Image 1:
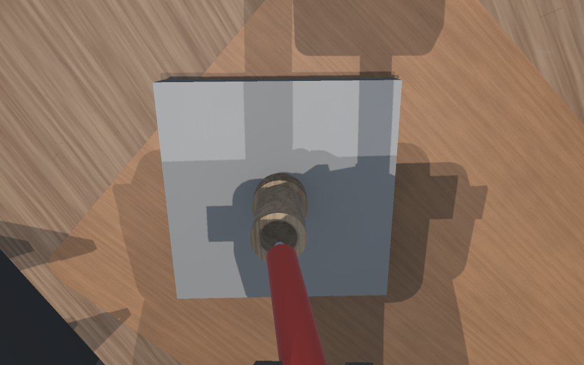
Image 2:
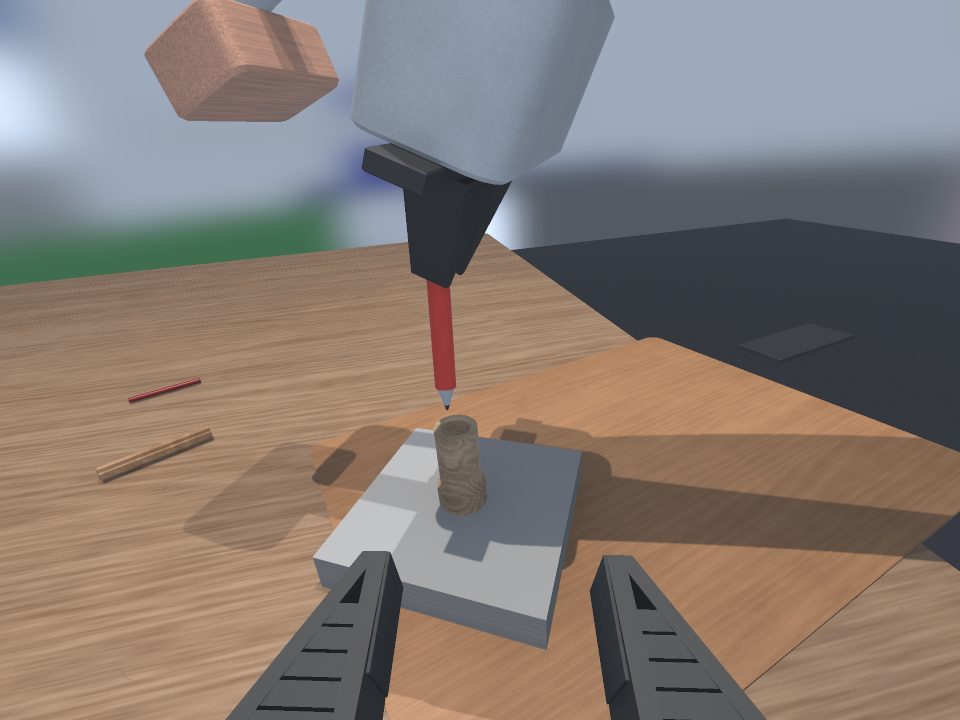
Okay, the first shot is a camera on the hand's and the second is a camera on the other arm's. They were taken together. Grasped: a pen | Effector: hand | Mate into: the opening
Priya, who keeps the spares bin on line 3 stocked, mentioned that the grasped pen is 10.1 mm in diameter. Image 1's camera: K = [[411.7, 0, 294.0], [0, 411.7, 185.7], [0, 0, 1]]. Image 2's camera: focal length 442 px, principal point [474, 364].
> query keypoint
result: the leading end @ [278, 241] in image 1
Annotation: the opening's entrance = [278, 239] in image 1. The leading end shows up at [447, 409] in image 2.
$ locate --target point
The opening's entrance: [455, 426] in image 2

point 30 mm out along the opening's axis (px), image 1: [276, 281]
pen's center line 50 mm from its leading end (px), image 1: [296, 332]
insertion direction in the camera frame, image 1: [-0.02, -0.31, 0.95]
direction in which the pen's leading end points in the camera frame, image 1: [-0.12, -0.31, 0.94]
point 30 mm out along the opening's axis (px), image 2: [449, 371]
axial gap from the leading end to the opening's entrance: 9.0 mm
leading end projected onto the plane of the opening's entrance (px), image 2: [449, 425]
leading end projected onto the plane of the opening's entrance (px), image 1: [278, 231]
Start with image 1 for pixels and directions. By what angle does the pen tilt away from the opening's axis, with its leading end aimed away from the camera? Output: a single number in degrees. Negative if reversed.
+1
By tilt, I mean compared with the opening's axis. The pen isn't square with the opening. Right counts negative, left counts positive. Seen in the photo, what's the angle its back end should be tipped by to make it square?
6°
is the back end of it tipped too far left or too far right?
right
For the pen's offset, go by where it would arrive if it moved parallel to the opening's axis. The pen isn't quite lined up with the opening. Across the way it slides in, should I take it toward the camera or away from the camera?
away
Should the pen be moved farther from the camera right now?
Yes
